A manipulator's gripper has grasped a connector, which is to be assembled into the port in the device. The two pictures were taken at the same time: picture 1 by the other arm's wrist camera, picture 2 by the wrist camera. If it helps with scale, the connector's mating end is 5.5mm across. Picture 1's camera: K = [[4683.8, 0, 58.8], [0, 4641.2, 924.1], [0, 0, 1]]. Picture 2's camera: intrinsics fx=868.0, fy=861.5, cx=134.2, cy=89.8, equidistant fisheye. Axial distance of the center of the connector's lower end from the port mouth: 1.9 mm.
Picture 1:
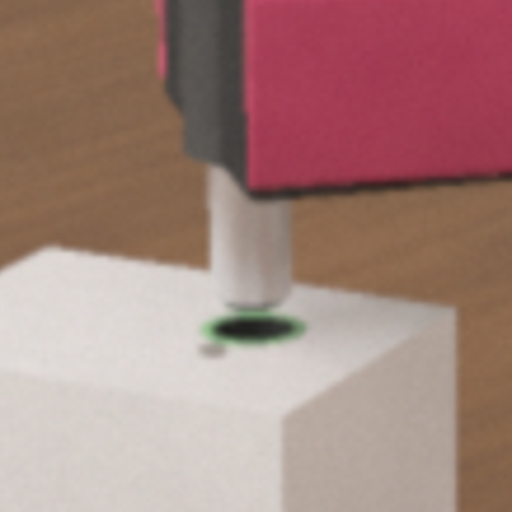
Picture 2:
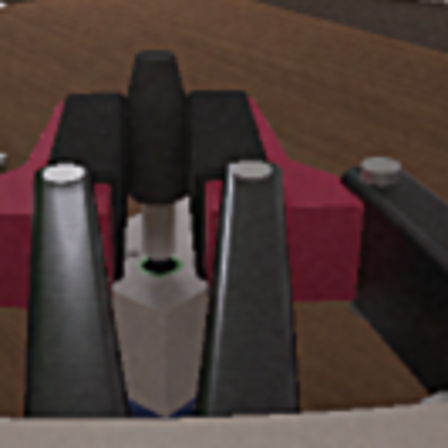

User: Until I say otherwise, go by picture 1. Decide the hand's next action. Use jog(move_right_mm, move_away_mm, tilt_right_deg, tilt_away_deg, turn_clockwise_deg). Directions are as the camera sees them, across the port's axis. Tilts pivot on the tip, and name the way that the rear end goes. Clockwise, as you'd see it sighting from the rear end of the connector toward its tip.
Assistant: jog(0.0, 0.1, 0, 0, 0)
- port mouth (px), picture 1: x=253, y=329
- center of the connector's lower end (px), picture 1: x=252, y=303
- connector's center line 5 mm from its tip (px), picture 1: x=251, y=233
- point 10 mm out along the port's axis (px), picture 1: x=250, y=189
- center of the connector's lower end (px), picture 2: x=159, y=255
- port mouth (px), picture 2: x=160, y=265
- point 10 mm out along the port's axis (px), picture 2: x=158, y=209
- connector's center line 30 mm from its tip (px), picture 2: x=155, y=76
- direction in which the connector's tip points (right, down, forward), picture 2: [0.03, 0.95, 0.32]
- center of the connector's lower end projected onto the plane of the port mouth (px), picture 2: x=159, y=265
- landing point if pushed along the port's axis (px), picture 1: x=252, y=329
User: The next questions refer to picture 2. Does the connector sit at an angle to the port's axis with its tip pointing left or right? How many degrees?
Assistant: 0°
